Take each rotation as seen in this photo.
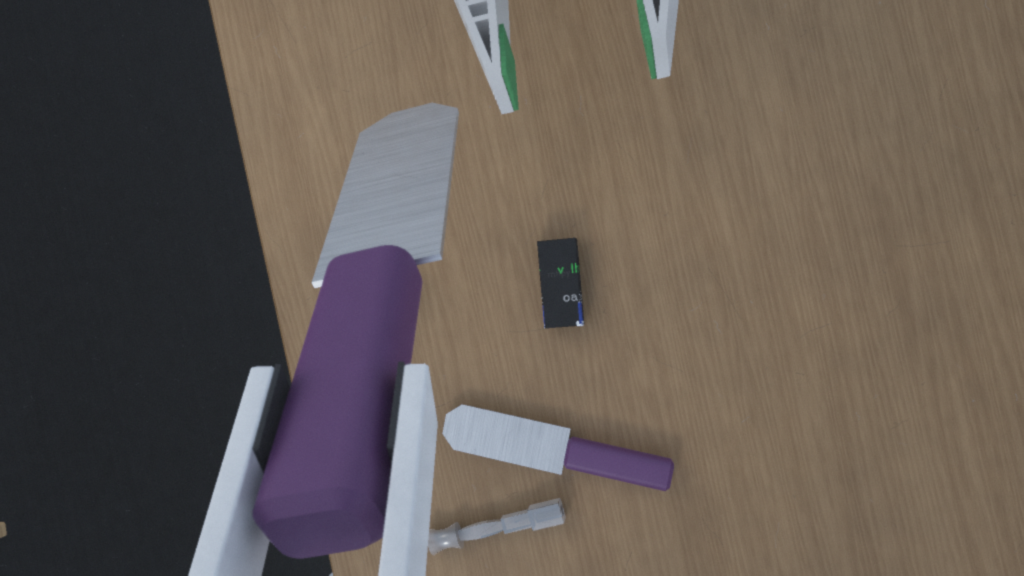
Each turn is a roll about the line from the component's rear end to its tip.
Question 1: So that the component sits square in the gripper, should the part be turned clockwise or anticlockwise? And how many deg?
14° clockwise

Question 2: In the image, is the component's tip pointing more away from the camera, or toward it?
Away

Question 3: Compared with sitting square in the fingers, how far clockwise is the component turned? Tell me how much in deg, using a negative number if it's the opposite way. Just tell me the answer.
-14
